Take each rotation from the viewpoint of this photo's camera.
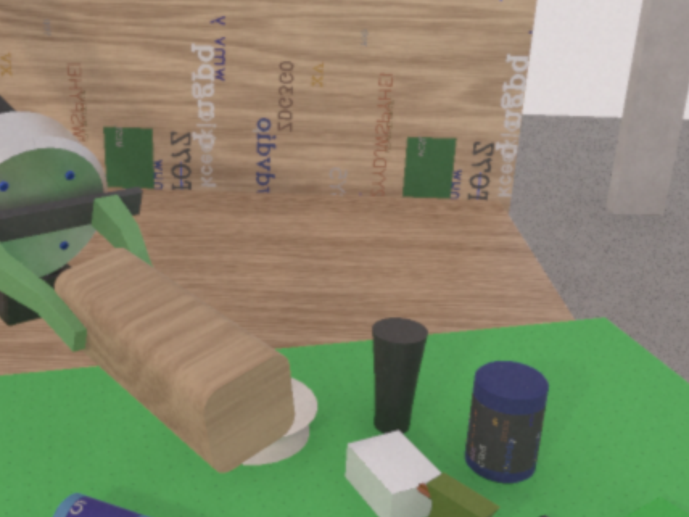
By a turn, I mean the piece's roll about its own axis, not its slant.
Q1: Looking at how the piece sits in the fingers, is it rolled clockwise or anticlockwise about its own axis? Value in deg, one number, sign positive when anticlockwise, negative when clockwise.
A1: 12
